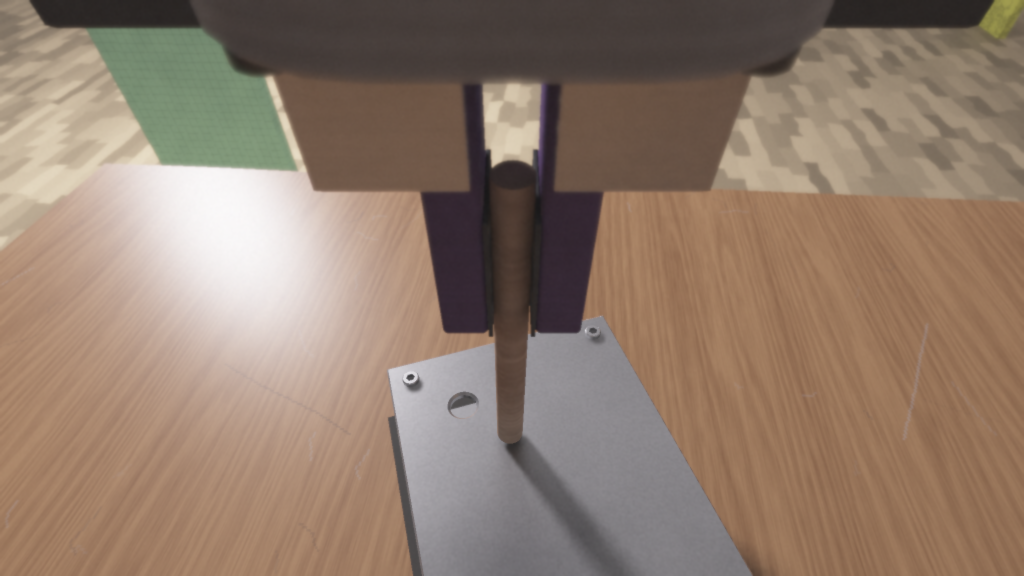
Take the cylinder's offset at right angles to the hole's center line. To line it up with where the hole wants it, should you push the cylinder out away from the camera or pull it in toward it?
Push out

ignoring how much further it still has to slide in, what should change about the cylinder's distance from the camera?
make it farther

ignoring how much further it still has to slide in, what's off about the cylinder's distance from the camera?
it's too close

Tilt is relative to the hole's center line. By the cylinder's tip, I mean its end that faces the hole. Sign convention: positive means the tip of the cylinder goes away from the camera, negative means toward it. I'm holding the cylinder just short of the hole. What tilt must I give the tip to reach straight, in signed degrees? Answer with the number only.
-6

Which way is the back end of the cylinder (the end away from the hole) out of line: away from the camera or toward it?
Toward it

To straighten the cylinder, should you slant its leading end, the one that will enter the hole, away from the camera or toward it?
toward

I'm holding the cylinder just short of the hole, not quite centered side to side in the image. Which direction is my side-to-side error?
Rightward.

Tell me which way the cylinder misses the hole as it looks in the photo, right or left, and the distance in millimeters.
Right, 10.2 millimeters
